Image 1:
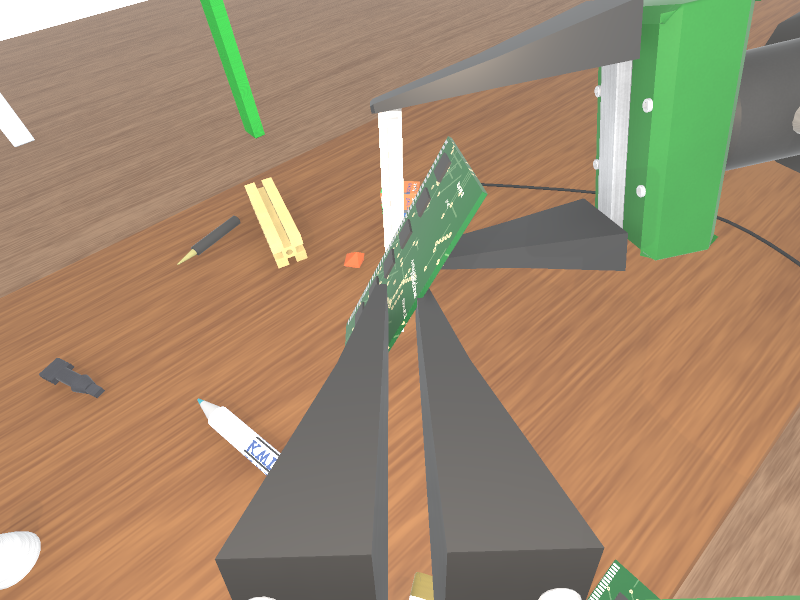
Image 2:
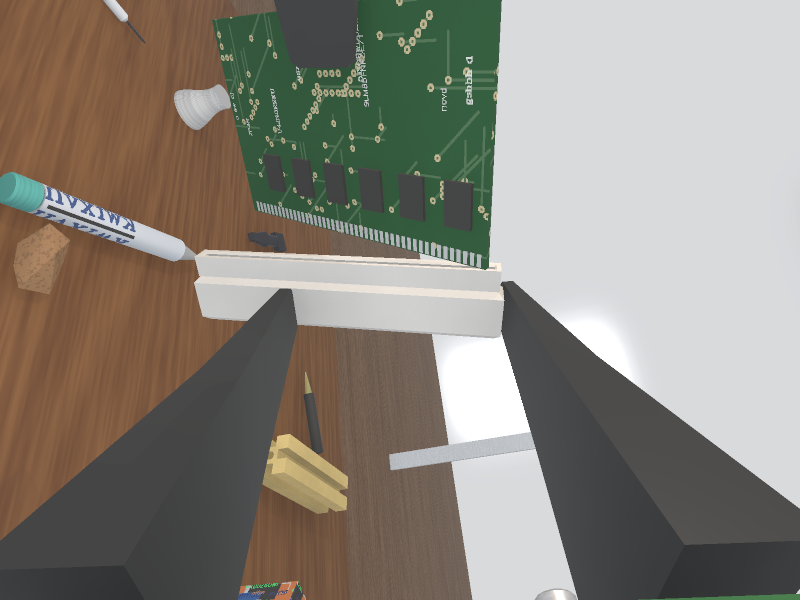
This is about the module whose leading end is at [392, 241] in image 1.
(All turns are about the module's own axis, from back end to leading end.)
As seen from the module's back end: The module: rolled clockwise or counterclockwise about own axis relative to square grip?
clockwise
